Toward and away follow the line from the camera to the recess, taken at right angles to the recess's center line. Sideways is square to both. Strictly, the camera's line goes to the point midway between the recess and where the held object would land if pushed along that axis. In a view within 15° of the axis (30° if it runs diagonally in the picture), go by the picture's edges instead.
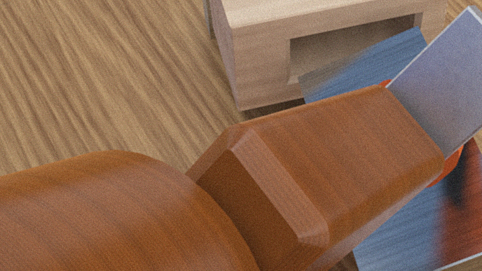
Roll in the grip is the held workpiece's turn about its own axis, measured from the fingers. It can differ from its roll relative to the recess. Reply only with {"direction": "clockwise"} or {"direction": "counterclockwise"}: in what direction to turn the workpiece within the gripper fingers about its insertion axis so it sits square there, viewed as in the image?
{"direction": "counterclockwise"}
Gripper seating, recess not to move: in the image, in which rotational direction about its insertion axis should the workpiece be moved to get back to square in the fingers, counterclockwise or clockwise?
Counterclockwise
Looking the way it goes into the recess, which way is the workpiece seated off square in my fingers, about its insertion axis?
Clockwise
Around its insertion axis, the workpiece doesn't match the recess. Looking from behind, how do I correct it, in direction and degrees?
Clockwise by 20°
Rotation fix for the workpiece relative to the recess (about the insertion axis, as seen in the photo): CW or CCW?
CW
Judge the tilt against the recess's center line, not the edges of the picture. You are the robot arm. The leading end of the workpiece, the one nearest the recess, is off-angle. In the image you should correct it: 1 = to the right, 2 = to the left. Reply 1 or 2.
2
